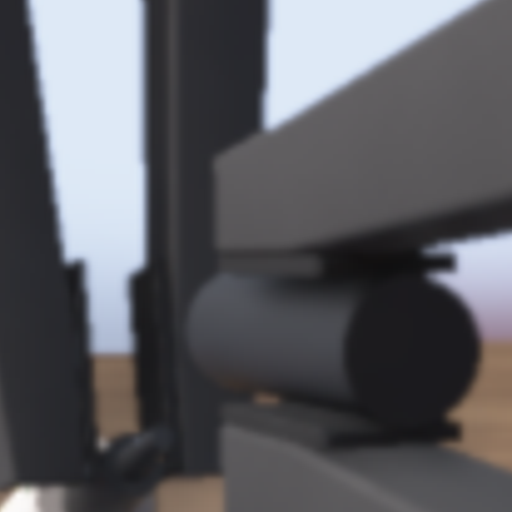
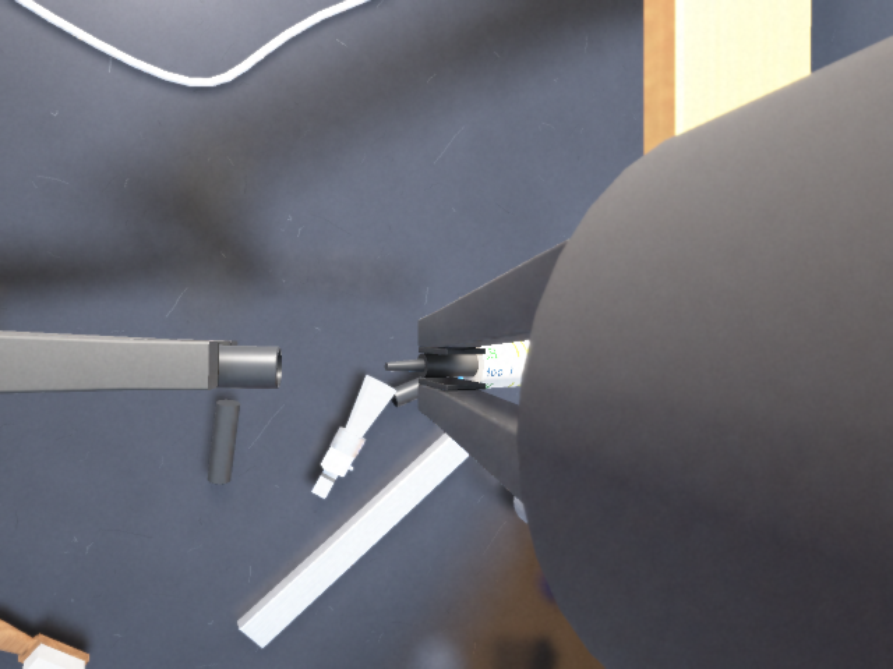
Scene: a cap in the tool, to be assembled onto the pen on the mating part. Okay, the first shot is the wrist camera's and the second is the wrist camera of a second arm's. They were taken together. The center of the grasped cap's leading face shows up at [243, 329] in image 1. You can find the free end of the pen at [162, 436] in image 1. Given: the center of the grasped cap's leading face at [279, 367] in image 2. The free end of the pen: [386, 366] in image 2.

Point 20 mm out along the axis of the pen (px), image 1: [221, 378]
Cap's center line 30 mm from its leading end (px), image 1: [371, 345]
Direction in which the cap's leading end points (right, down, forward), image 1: [-0.31, -0.01, 0.95]
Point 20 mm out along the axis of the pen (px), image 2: [314, 368]
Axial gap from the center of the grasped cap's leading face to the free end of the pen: 29.2 mm
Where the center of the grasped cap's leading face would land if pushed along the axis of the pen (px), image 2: [388, 364]
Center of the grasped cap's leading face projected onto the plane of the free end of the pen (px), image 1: [153, 421]

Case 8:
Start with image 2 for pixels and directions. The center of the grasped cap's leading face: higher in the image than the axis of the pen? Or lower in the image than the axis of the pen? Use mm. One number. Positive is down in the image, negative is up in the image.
-0.6

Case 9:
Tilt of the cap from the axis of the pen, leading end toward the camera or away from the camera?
Toward

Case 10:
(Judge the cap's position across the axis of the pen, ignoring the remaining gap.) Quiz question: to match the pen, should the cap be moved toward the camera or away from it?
Away from it

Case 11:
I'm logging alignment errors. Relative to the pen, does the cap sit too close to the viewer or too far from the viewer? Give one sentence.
It sits too close to the viewer.

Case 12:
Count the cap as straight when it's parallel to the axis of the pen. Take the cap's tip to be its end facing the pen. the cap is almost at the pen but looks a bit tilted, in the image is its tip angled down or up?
its tip is angled down.

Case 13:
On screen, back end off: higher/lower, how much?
Higher, 3°
